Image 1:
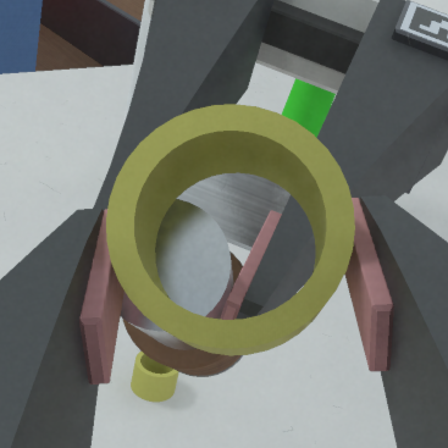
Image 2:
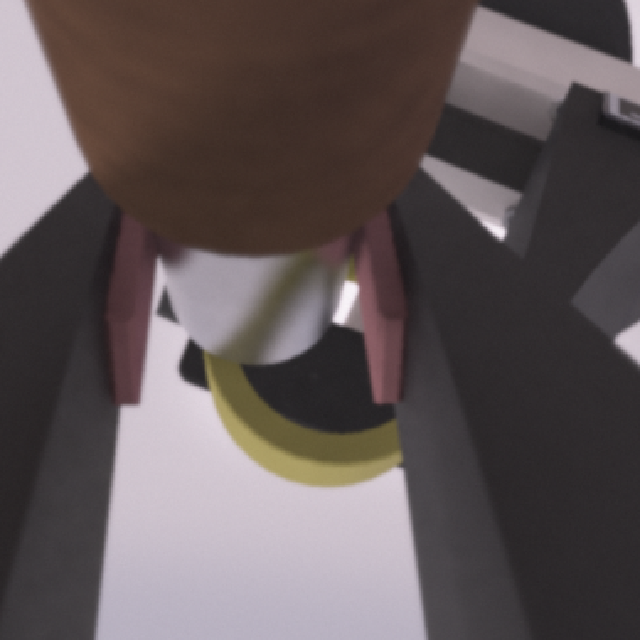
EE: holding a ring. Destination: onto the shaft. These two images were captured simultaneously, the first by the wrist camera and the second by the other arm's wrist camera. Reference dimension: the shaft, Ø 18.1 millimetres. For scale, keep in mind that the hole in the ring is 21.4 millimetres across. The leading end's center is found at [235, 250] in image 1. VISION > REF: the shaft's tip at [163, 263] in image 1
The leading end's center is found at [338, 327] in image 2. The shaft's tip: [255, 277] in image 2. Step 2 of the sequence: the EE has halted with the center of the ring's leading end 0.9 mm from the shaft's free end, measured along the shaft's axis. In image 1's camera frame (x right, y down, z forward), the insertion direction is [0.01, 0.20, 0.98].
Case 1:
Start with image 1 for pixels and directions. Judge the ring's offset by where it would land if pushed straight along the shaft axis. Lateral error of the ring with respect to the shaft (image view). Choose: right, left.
Right

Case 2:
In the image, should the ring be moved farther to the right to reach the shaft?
No

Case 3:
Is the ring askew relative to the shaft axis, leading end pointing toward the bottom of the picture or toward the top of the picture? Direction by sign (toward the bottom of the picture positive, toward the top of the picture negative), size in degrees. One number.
-1

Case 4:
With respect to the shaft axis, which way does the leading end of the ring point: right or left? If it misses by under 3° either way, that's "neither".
neither

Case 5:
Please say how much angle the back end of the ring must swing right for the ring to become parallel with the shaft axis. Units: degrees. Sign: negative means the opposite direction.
1

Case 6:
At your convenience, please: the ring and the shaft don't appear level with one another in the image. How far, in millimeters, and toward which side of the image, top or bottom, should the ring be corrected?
Toward the bottom, 1.5 mm
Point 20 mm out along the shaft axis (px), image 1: [146, 236]
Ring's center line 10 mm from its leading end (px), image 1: [232, 238]
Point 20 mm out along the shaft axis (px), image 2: [256, 326]
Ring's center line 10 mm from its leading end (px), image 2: [331, 349]
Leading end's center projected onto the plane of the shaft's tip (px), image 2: [338, 325]
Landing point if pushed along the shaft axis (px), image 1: [235, 252]
